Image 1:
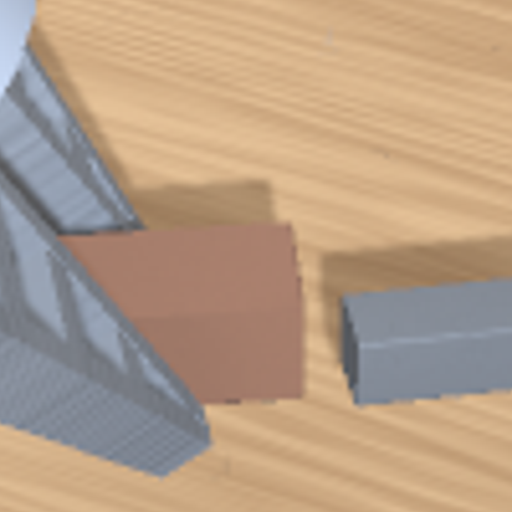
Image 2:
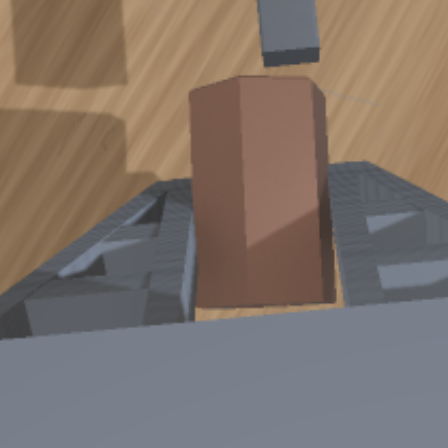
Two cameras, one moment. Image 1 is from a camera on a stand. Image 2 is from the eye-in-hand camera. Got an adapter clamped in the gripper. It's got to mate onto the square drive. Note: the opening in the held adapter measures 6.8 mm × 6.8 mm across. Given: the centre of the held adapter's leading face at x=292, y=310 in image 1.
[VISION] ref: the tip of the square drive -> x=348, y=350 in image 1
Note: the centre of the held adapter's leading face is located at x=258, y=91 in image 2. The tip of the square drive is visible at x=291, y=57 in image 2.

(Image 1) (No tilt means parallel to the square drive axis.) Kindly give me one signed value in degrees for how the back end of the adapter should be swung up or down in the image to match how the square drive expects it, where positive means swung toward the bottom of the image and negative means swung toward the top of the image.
+2°
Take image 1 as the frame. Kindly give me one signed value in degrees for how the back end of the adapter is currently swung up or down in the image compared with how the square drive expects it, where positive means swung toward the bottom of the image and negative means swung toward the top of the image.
-2°
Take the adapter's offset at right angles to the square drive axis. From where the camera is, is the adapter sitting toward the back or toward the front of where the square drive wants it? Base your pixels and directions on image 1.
back
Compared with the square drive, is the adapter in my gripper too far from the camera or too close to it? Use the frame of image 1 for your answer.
It's too far from the camera.
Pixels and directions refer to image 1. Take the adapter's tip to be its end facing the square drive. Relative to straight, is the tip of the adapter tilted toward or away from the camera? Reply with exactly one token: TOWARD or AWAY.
TOWARD
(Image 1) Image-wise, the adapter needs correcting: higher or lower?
Lower
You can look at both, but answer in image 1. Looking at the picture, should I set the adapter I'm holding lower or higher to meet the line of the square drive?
lower
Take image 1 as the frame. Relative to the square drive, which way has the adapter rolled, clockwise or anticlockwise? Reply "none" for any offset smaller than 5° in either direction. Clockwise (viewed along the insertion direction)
Clockwise
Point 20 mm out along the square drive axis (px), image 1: x=95, y=376
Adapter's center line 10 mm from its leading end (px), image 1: x=166, y=319
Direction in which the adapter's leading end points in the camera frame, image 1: [0.99, -0.04, 0.12]
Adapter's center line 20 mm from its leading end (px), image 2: x=266, y=275
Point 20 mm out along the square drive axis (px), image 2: x=309, y=237
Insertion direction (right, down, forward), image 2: [-0.09, -0.98, 0.15]
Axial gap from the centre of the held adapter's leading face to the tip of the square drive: 0.0037 m
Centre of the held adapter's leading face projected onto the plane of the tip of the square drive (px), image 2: x=255, y=58
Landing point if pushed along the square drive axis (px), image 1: x=338, y=306
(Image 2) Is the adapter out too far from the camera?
No
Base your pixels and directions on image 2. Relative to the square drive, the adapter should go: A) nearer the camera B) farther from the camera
B
